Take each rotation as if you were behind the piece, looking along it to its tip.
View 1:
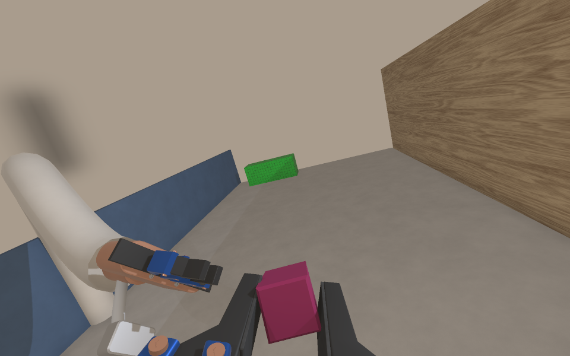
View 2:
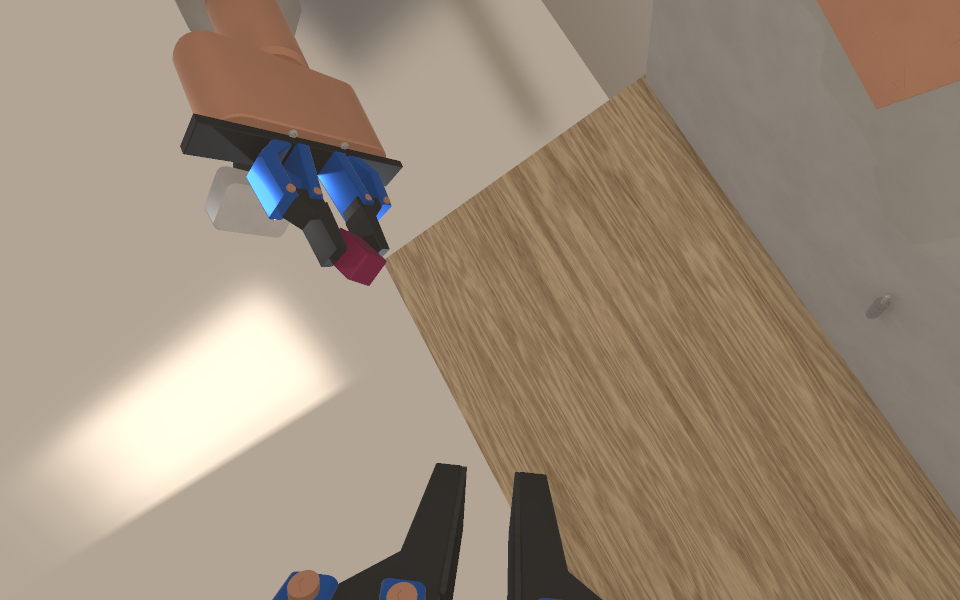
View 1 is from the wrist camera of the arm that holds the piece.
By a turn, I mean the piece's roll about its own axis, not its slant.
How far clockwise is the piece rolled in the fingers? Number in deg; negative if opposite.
-19.9
